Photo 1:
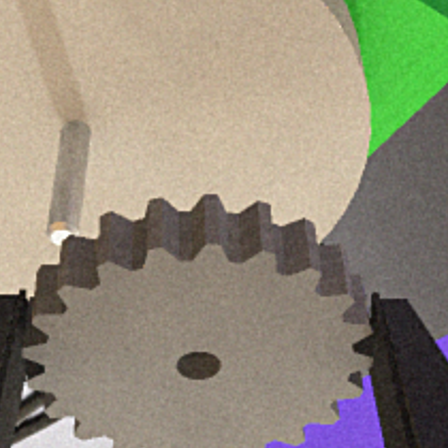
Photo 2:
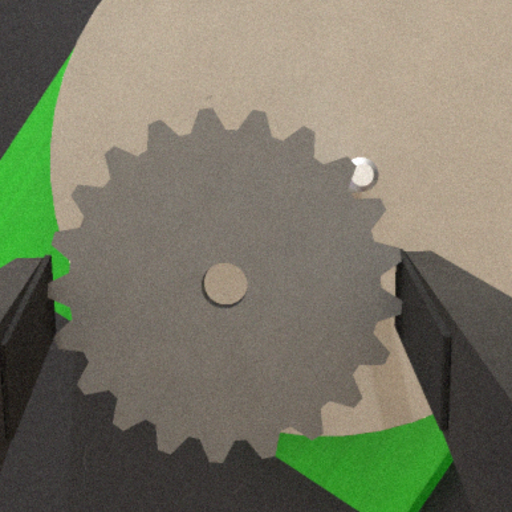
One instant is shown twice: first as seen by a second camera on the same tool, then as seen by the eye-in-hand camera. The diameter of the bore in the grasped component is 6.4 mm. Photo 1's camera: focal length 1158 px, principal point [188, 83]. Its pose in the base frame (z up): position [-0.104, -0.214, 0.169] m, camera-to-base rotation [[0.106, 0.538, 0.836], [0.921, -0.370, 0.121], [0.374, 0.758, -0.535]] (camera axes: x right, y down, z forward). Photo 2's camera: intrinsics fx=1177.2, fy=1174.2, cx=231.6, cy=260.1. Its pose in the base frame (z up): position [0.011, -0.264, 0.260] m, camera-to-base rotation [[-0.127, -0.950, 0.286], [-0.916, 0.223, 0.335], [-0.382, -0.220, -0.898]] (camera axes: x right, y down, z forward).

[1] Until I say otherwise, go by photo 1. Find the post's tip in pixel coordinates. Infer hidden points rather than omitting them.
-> [62, 237]
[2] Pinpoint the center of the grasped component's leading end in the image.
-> [197, 315]
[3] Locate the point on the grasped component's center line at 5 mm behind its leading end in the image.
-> [197, 342]
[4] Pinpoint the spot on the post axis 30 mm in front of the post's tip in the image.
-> [44, 375]
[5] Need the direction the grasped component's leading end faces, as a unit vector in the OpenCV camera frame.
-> [-0.02, -0.63, 0.78]
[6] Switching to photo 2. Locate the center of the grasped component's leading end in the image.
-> [226, 282]
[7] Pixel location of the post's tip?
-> [362, 174]
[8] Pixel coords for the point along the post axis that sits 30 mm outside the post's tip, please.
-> [386, 168]
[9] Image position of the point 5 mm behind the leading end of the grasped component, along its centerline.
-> [225, 284]
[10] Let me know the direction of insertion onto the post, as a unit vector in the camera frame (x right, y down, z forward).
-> [-0.01, -0.04, 1.00]
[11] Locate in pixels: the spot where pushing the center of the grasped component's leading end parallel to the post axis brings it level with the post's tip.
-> [225, 271]
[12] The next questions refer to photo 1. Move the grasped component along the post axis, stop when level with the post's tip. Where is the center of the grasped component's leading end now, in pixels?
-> [197, 170]
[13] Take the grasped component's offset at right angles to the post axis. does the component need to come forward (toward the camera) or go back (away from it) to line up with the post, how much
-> back, 18.2 mm
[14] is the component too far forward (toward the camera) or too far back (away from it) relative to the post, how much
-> too far forward, 18.2 mm
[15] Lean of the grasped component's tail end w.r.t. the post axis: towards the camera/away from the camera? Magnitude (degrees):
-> 1° away
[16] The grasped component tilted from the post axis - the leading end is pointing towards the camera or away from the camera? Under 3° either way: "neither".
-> neither
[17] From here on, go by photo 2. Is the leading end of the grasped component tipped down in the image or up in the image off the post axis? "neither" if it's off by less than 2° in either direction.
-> neither
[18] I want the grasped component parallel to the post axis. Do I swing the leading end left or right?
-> left
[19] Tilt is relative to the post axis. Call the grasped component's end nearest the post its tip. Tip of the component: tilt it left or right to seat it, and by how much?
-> Left by 2°
